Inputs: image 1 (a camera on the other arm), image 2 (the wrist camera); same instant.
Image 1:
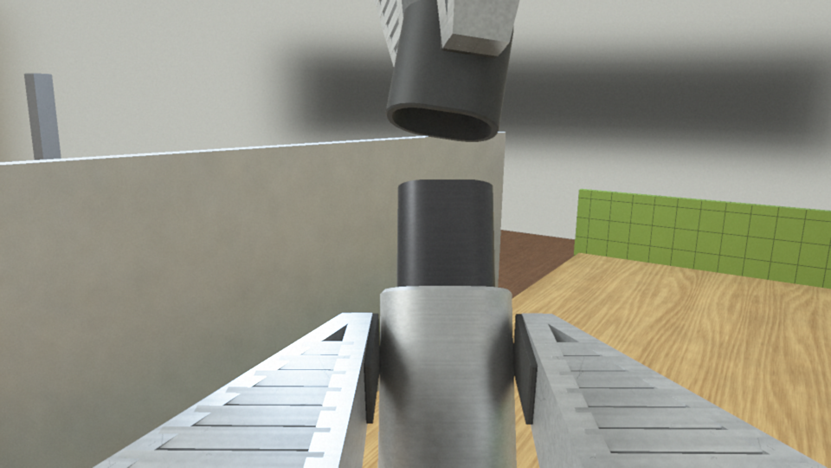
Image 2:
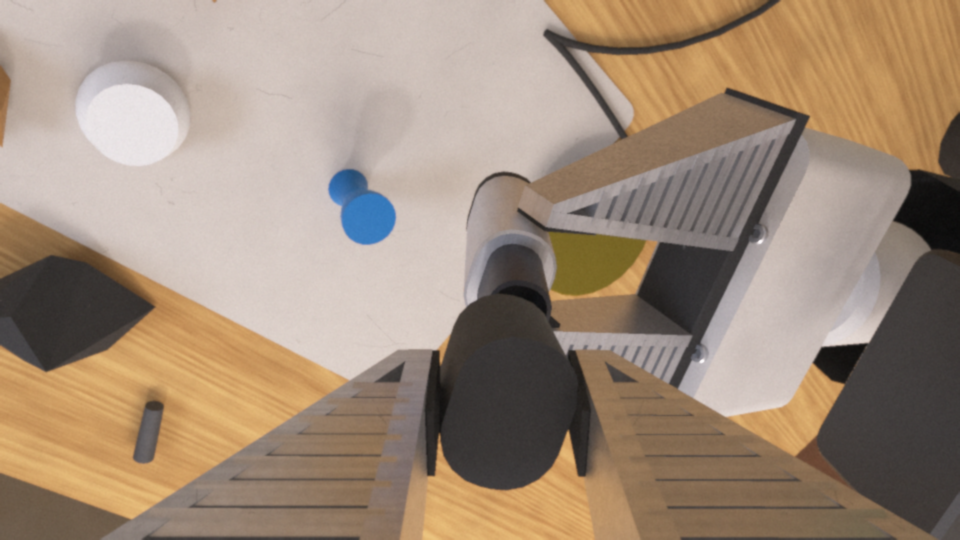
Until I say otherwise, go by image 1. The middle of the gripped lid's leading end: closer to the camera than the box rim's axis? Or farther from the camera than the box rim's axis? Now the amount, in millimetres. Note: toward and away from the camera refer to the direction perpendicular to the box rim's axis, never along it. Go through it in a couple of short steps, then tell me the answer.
Image 1: leading end at [441, 124], box rim at [445, 188]
Image 2: leading end at [495, 358], box rim at [513, 323]
Let g be the gap along the axis, d the offset away from image 1's camera, and s the offset to the right in image 1
s ≈ -0.6 mm
In image 1 it looks 11.5 mm out along the axis: 0.96 g - 0.27 d = 11.5
In image 2 it looks -3.4 mm across the axis (right is positive): -0.91 d + 0.42 s = -3.4
Solving: g = 13.0 mm, d = 3.5 mm
Answer: farther, 3.5 mm
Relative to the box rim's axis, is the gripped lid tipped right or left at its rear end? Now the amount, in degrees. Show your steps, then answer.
Leading end at [441, 124]
10 mm back along its center line: [450, 73]
If it were straight, that would be at [441, 73]
The difference has a component of 8.9 px right
At about 5.41 px/mm, that's 8.9 / 5.41 = 1.6 mm
Its rear end leans asin(1.6 / 10) = 9° that way, so its leading end points left
Answer: right, 9°
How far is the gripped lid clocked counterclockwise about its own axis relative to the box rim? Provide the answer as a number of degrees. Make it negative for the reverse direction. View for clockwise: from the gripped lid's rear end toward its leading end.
-1
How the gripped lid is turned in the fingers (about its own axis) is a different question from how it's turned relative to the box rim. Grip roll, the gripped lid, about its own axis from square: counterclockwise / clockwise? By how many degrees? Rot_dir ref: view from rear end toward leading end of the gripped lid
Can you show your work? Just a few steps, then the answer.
Across its leading end, its midline runs from [385, 116] to [498, 133]
Square in the fingers, that would run from [386, 110] to [493, 138]
So it's rolled about 17° clockwise
Answer: clockwise, 17°
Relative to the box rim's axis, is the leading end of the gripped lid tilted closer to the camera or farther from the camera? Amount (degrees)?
farther, 1°
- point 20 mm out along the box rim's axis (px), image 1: [444, 79]
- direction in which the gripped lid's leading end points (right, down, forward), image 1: [-0.17, 0.97, -0.17]
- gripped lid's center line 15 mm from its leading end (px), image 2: [505, 399]
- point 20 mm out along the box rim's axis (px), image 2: [520, 386]
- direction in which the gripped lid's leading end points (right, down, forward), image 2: [-0.07, -0.24, 0.97]
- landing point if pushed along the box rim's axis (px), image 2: [493, 320]
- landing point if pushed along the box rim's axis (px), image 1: [441, 193]
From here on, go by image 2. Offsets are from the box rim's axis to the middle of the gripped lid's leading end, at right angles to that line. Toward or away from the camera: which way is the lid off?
Toward the camera
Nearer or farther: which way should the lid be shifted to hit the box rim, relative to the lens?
Farther
